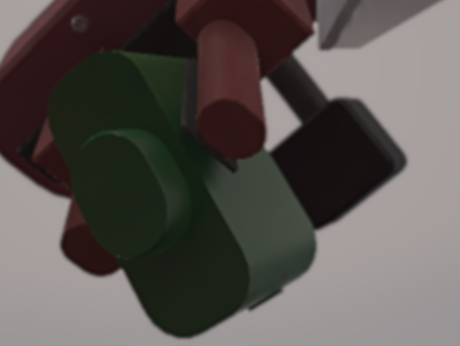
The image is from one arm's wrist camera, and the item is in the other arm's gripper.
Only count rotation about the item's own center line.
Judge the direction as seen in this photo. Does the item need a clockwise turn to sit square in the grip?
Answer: no

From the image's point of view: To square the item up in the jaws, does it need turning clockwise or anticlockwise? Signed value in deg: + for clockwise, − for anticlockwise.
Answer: -6
